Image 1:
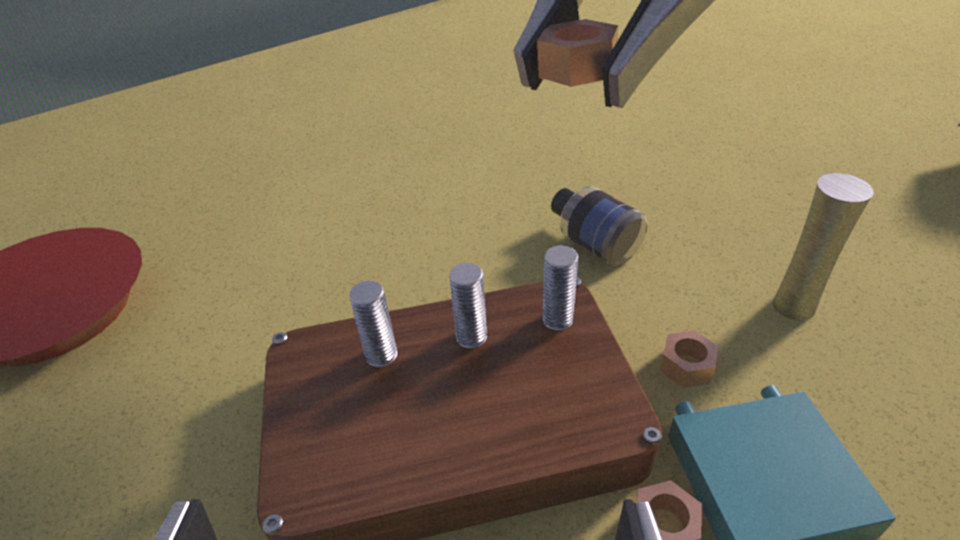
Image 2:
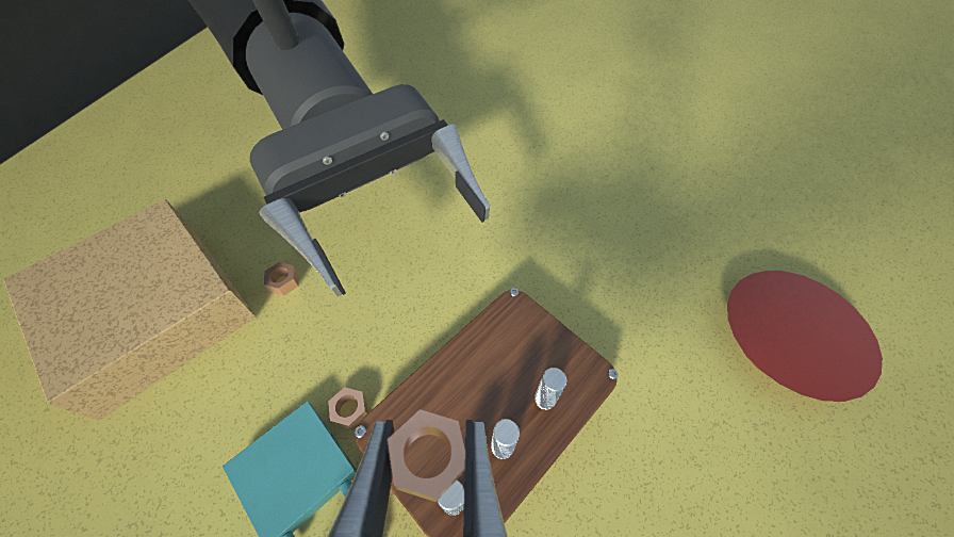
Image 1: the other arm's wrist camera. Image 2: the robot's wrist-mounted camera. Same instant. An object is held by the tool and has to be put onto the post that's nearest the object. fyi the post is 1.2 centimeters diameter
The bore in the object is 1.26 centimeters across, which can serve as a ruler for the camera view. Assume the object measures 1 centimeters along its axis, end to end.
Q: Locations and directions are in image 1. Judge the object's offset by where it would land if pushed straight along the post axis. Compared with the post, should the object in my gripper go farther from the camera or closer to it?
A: It should go farther from the camera.

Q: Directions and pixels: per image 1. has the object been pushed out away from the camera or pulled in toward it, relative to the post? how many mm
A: pulled in toward the camera, 3.4 mm

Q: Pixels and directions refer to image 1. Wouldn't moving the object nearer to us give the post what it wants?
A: No

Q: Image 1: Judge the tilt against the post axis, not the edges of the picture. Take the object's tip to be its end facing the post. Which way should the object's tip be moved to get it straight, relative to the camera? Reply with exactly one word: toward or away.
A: away

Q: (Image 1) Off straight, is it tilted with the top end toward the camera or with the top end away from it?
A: Top away

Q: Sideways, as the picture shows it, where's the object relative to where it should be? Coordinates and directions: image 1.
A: Too far right

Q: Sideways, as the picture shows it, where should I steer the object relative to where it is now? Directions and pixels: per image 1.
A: Further left

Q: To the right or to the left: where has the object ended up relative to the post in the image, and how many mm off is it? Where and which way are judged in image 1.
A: To the right, 1.8 mm

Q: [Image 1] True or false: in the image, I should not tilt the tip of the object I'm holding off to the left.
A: False

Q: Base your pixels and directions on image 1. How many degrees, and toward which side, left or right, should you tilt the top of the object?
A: 4 degrees, right

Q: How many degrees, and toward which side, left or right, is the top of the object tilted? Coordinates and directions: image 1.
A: 4 degrees, left
